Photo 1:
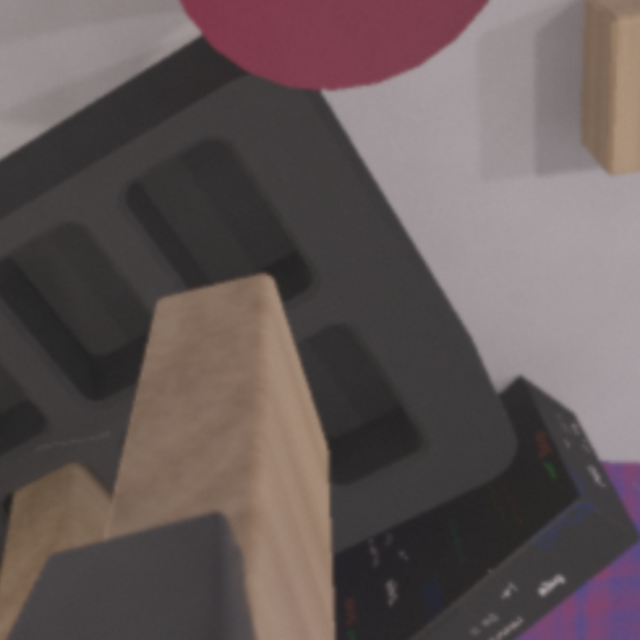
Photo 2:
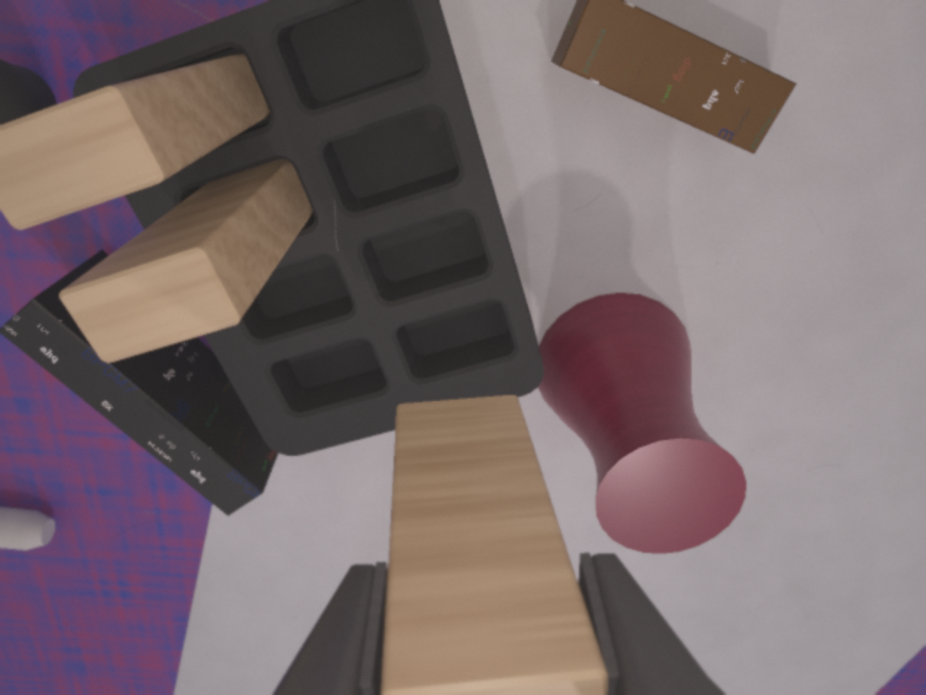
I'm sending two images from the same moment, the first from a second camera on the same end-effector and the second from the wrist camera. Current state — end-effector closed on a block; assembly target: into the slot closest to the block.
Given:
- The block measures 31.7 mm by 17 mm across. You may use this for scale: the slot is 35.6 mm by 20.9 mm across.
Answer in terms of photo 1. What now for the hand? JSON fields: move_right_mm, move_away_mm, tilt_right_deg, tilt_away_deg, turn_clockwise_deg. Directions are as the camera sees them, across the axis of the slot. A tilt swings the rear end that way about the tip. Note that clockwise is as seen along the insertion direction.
{"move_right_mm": -1.2, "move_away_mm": 1.0, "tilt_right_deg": 6, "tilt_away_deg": 3, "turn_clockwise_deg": -14}
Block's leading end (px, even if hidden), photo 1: (244, 376)
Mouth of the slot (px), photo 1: (221, 242)
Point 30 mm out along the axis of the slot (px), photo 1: (230, 331)
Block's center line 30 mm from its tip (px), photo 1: (233, 508)
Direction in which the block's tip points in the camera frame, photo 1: [0.10, -0.45, 0.89]
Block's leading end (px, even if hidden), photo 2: (459, 426)
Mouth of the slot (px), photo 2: (455, 342)
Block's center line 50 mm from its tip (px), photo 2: (475, 556)
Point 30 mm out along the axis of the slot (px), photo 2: (455, 392)
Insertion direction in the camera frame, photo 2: [-0.01, -0.48, 0.88]
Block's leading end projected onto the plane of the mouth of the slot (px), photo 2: (458, 346)
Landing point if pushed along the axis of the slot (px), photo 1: (227, 236)
